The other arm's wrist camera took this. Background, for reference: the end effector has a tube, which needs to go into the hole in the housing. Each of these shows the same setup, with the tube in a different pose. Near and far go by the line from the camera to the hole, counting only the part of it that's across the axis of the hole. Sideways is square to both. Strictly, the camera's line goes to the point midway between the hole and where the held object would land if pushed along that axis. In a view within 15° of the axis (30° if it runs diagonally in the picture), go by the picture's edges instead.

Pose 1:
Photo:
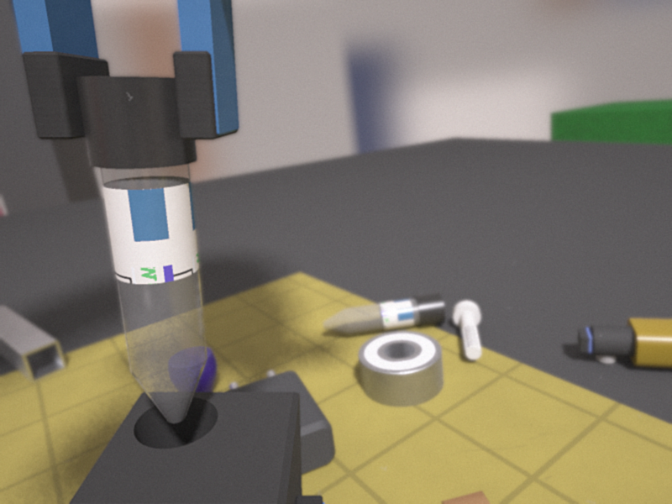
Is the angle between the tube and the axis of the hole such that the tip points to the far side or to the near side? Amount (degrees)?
0°
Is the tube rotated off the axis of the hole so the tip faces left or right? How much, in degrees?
0°
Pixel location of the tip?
(176, 417)
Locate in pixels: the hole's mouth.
(176, 420)
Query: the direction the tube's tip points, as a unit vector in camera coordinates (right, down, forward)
[0.00, 0.95, 0.31]

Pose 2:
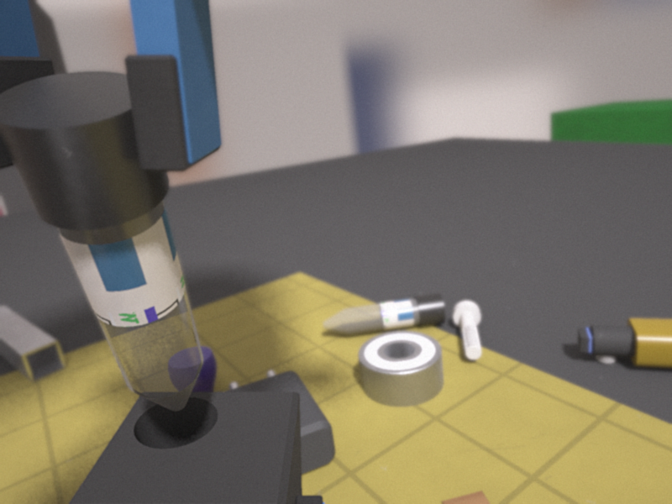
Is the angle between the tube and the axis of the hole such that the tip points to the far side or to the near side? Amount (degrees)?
Far side, 21°
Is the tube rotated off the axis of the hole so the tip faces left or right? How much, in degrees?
Right, 7°
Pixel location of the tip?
(177, 403)
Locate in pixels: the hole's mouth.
(176, 420)
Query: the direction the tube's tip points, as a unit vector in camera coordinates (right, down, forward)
[-0.02, 0.76, 0.64]

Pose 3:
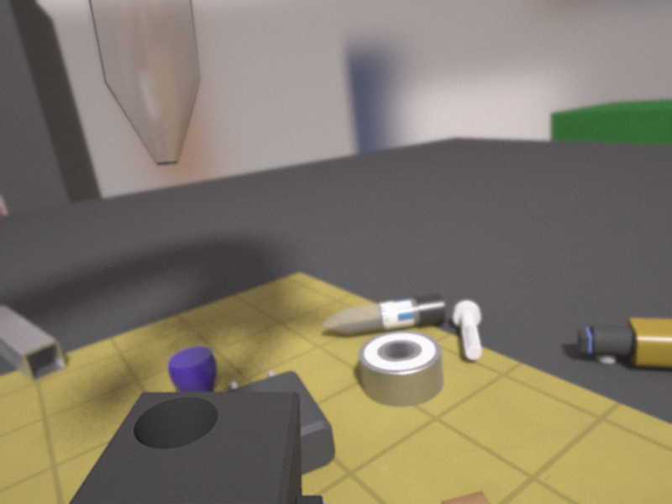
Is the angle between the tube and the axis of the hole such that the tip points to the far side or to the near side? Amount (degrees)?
Far side, 3°
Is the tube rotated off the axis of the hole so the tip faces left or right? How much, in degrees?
Right, 3°
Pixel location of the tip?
(167, 163)
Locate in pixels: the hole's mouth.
(176, 420)
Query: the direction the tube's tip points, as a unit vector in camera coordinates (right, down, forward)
[0.02, 0.93, 0.37]

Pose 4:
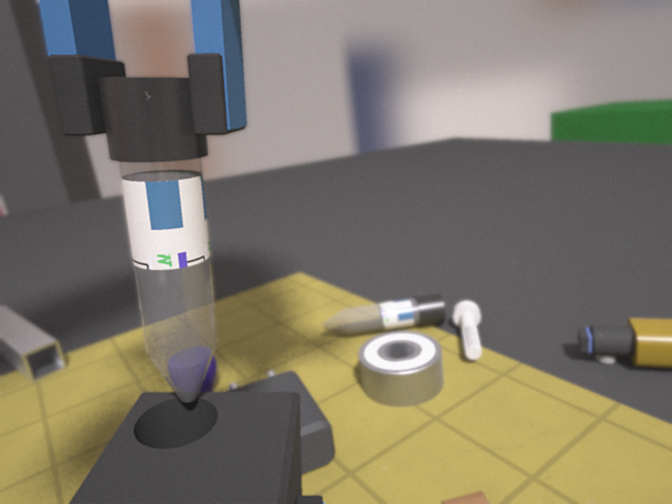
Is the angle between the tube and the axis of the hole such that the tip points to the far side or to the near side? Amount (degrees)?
0°
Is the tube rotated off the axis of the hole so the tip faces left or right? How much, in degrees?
0°
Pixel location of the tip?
(188, 397)
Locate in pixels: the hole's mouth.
(176, 420)
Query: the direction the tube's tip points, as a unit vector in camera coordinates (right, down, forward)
[0.01, 0.95, 0.31]

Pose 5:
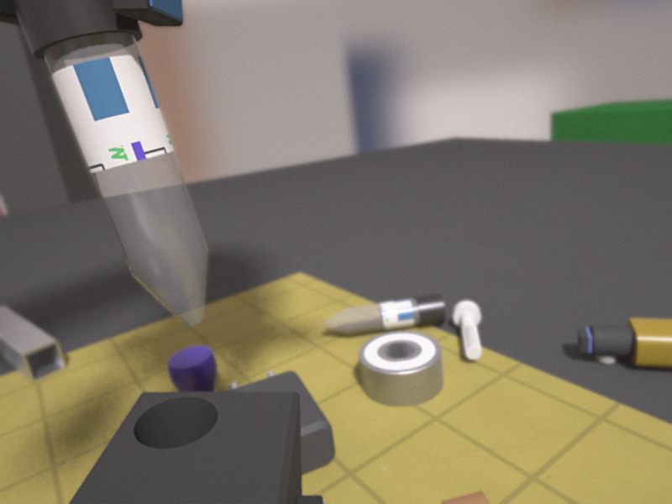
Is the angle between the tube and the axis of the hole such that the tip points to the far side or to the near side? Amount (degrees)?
Near side, 6°
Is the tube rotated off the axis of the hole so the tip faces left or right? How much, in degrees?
Right, 13°
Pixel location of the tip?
(193, 322)
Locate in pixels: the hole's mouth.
(176, 420)
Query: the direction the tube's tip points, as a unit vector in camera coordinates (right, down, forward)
[0.25, 0.93, 0.28]

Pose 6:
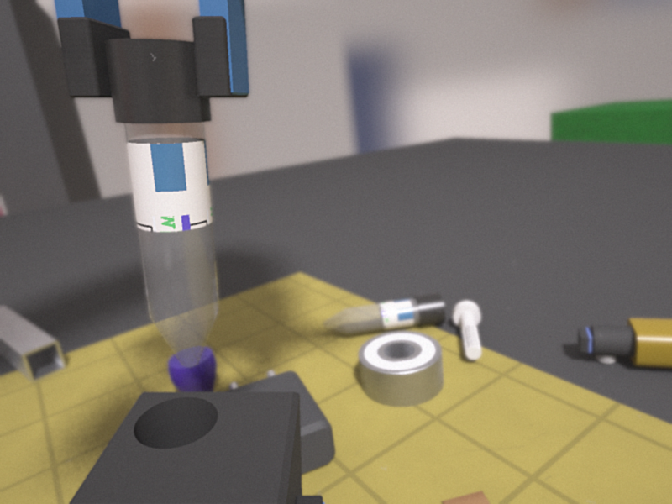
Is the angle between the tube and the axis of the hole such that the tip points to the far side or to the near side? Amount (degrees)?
0°
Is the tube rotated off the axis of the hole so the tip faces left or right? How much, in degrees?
0°
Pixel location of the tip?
(190, 363)
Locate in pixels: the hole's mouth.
(176, 420)
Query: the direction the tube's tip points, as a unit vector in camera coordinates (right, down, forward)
[0.00, 0.95, 0.31]

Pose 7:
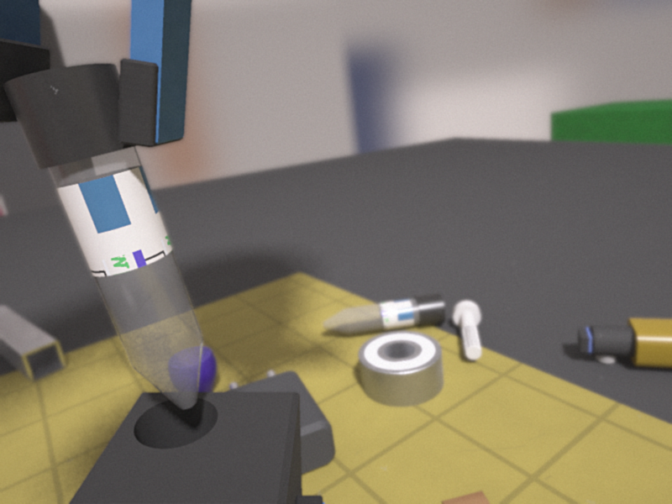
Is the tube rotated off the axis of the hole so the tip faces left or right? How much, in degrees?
Right, 12°
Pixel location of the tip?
(188, 403)
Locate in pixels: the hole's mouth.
(176, 420)
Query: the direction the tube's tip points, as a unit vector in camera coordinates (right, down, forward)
[0.22, 0.93, 0.31]

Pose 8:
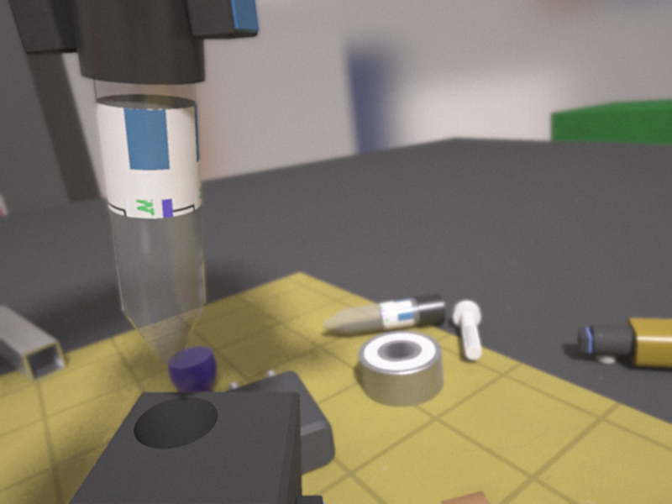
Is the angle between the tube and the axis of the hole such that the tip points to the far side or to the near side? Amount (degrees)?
Far side, 8°
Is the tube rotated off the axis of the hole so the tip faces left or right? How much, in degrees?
Left, 2°
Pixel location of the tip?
(169, 359)
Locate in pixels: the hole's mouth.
(176, 420)
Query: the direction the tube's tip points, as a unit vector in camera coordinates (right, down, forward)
[-0.08, 0.90, 0.42]
